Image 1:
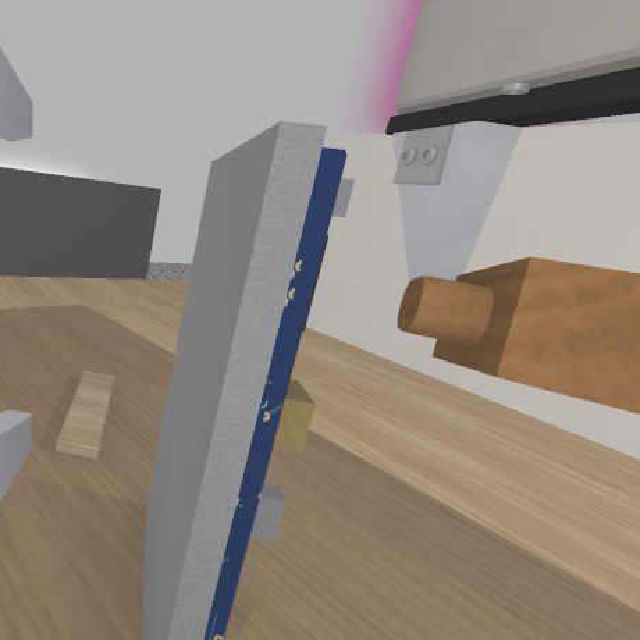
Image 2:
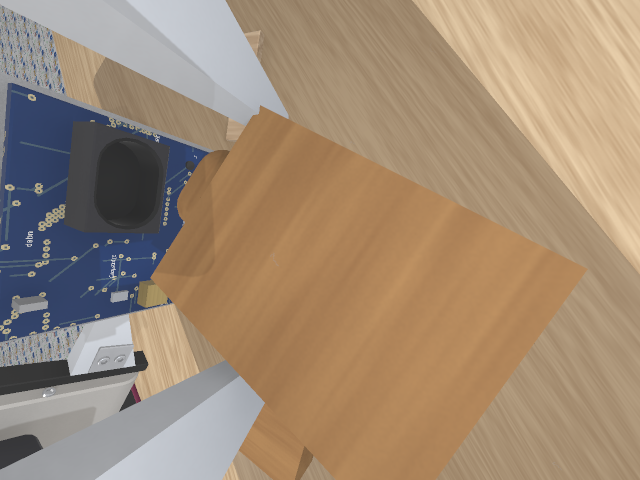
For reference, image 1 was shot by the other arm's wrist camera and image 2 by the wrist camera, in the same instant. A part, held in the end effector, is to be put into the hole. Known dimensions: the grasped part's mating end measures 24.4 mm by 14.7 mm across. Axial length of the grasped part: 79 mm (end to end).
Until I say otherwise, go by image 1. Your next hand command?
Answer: Swing the part's rear end 4° up in the image and 20° away from the camera, pivoting on its tip. Turn it 12° counterclockwise, as seen from its rear end. Move the part 3.6 mm up in the image and 4.5 mm toward the camera. Then push it straight in.
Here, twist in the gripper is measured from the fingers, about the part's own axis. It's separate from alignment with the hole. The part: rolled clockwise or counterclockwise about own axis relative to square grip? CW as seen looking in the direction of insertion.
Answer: Clockwise
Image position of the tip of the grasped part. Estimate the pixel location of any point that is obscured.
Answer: [409, 303]
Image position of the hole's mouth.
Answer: [295, 271]
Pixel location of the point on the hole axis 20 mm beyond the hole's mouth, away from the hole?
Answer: [377, 284]
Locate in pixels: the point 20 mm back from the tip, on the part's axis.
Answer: [509, 325]
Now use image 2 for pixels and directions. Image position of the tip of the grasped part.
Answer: [208, 186]
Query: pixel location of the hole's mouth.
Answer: [131, 185]
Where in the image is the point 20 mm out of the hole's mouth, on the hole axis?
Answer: [169, 192]
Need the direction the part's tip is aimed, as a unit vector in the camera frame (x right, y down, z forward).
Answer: [-0.77, -0.53, 0.37]
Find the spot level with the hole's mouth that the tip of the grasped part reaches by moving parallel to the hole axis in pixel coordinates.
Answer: [146, 176]
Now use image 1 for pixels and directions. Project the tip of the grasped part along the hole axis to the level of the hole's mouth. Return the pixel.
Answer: [287, 284]
